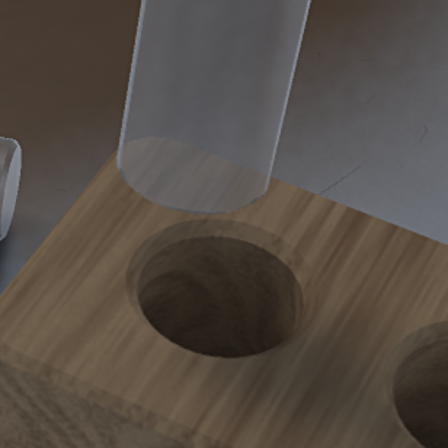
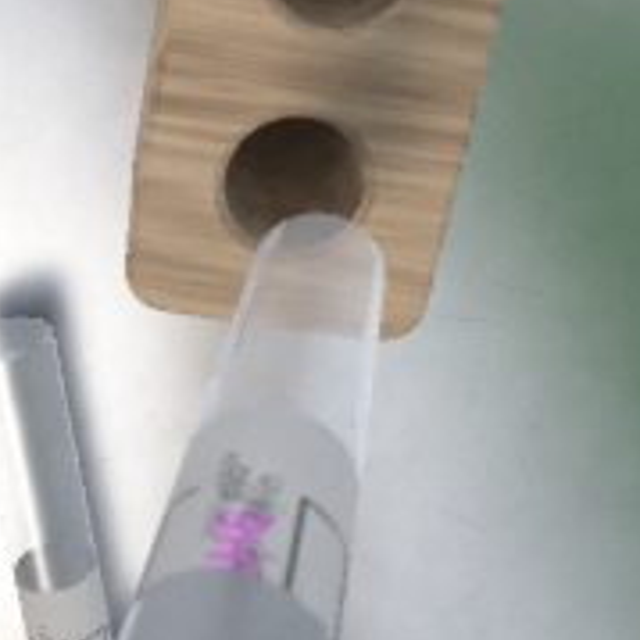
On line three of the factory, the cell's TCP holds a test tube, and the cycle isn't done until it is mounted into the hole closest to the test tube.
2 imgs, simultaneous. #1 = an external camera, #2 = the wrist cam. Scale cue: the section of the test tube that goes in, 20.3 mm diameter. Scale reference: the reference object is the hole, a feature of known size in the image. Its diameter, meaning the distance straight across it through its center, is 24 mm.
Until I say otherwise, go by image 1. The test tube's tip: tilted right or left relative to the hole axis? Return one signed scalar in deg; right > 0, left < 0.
-1.5
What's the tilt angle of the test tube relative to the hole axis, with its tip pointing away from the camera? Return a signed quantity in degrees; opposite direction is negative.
-11.2
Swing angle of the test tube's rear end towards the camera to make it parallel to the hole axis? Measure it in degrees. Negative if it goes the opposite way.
11.2
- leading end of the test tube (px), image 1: x=191, y=176
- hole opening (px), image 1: x=221, y=286
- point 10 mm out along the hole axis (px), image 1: x=231, y=236
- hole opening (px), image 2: x=295, y=187
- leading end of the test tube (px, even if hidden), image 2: x=319, y=271
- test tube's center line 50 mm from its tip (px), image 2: x=280, y=433
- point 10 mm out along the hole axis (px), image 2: x=300, y=208
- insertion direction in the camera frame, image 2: [0.02, -0.39, 0.92]
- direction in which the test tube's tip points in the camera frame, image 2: [0.21, -0.38, 0.90]
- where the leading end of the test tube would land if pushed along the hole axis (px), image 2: x=306, y=223
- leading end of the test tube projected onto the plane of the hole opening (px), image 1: x=174, y=284
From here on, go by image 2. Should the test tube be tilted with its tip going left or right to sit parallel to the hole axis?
left
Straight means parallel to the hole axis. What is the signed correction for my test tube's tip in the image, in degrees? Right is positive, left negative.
-11.0°
